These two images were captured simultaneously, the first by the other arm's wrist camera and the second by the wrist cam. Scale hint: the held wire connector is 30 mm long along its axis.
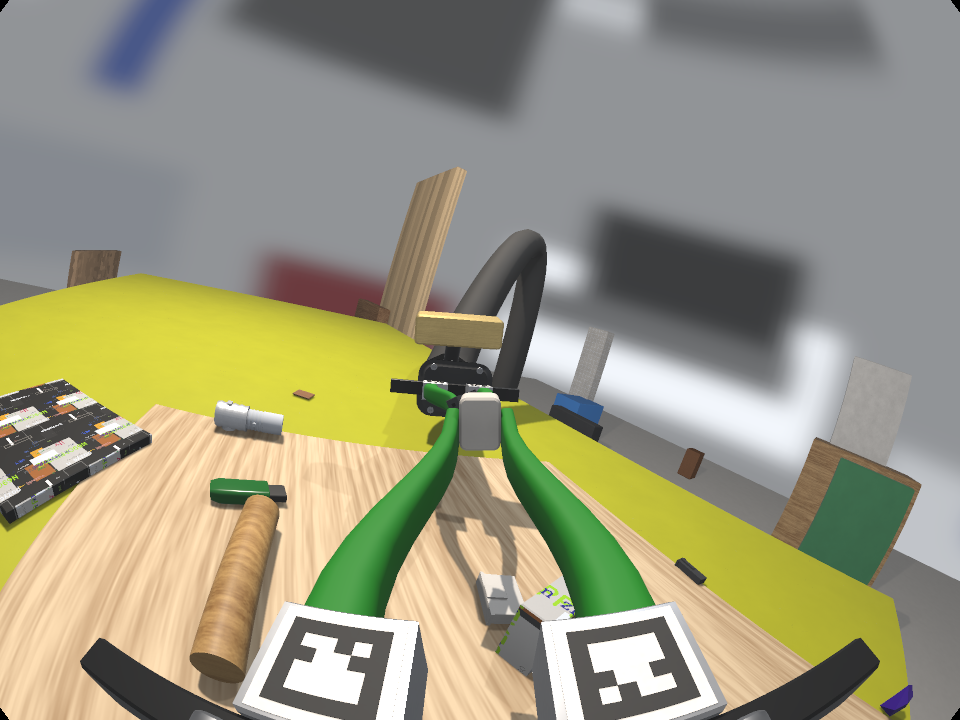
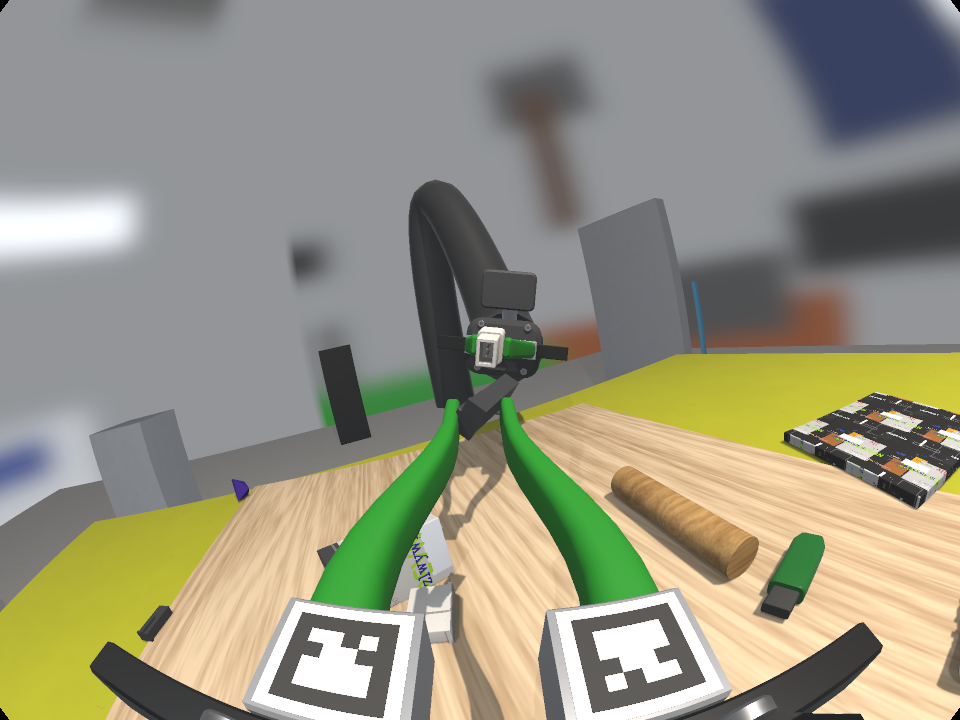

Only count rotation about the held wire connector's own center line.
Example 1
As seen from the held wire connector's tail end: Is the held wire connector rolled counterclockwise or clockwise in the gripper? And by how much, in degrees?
30° clockwise

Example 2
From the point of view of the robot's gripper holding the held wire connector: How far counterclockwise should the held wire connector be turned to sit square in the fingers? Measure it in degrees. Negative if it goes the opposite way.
30

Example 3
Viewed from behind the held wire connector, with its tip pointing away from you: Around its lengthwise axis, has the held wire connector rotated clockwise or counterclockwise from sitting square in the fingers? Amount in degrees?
30° clockwise

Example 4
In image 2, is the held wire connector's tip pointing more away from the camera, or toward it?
Away
